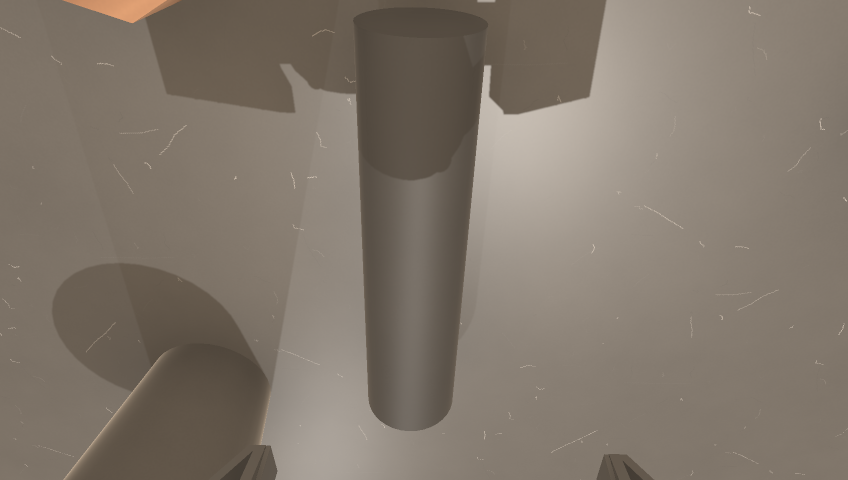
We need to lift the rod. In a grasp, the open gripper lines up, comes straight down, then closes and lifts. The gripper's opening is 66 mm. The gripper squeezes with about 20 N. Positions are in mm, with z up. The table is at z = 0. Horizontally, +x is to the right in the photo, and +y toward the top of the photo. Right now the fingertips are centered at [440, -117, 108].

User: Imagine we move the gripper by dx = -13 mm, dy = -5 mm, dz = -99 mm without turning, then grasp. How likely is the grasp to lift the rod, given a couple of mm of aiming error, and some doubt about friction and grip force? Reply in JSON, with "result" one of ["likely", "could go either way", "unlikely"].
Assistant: {"result": "likely"}

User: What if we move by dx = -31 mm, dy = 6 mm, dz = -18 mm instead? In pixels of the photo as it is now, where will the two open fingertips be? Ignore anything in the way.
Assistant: [155, 365] and [444, 372]

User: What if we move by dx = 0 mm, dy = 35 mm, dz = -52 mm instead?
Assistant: [307, 184] and [575, 187]

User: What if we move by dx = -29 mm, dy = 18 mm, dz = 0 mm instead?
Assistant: [103, 395] and [457, 403]

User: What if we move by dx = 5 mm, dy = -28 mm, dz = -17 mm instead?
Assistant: [326, 462] and [581, 469]

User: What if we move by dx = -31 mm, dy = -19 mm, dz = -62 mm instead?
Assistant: [240, 317] and [445, 321]
